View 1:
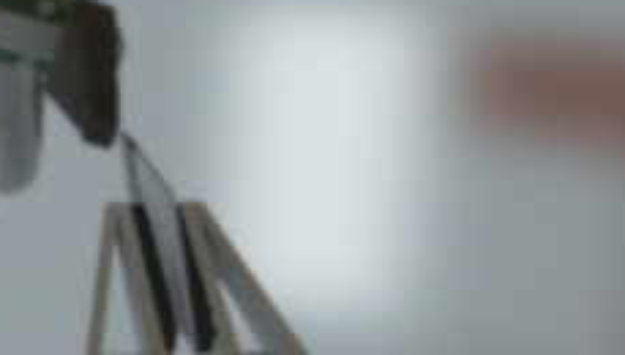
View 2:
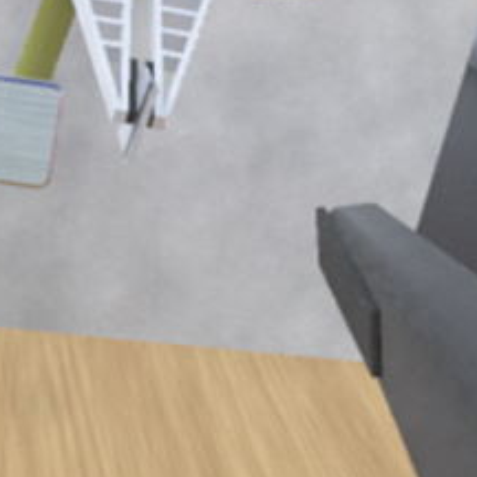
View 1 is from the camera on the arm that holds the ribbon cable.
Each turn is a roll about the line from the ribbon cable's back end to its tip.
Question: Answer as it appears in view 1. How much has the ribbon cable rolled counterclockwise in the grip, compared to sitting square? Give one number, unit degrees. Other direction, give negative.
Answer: 8.7

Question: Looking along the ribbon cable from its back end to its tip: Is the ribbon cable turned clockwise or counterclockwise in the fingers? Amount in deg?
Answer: Counterclockwise, 8.7°

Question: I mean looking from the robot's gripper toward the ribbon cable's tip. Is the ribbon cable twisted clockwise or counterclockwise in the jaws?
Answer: Counterclockwise

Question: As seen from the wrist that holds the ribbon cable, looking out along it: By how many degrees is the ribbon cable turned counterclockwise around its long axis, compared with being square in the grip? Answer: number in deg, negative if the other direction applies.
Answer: 8.7
